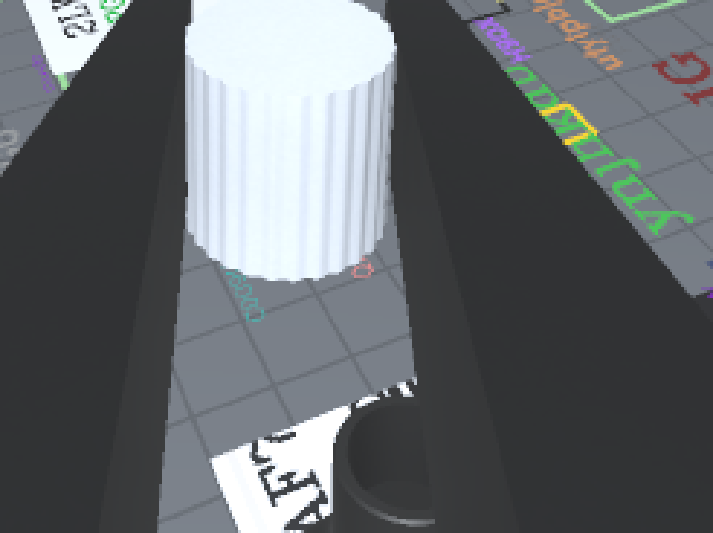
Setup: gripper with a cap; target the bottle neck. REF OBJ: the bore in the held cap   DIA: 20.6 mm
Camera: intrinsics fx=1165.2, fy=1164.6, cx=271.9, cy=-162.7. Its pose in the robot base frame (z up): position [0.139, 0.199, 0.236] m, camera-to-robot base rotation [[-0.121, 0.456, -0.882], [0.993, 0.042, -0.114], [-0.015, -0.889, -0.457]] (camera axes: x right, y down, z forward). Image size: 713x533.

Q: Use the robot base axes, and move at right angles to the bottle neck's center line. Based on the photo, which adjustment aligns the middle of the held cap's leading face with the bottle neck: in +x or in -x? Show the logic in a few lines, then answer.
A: Move right ≈ 16.1 mm, along [-0.04, 1.00, 0.00]
Move away from the camera ≈ -7.7 mm, along [-0.99, -0.04, -0.12]
x: 16.1 × -0.04 + -7.7 × -0.99 = 7.0 mm
So: +x
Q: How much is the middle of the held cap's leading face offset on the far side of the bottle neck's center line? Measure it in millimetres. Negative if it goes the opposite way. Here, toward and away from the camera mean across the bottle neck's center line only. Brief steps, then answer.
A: Leading end at (285, 211), bottle neck at (409, 454)
Gap along the axis ≈ 29.4 mm
Pushed straight on, it lands at (284, 396)
Its miss has a component of 49.4 px away from the camera
Scale that way ≈ 6.39 px/mm
Offset = 49.4 / 6.39 = 7.7 mm
So: 7.7
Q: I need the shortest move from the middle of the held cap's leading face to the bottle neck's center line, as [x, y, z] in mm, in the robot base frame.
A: [7.0, 16.4, 0.9]
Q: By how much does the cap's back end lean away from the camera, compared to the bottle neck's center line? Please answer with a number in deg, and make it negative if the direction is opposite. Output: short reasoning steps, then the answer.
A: Leading end at (285, 211)
20 mm back along its center line: (289, 69)
If it were straight, that would be at (286, 69)
The difference has a component of 0.4 px away from the camera
At about 4.59 px/mm, that's 0.4 / 4.59 = 0.1 mm
Its back end leans asin(0.1 / 20) = 0° that way
So: 0
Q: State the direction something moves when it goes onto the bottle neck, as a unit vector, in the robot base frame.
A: [0.12, 0.00, -0.99]
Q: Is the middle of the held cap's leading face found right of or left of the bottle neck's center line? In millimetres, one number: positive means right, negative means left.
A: -16.1
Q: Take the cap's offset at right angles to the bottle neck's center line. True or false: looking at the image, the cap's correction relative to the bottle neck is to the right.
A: True
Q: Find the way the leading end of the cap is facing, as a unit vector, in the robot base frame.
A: [0.13, -0.02, -0.99]
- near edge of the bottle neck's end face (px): (412, 522)
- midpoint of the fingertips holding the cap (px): (288, 52)
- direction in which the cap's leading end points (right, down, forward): [-0.02, 0.94, 0.34]
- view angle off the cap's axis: 52 degrees
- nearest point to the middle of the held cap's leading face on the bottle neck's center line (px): (420, 261)
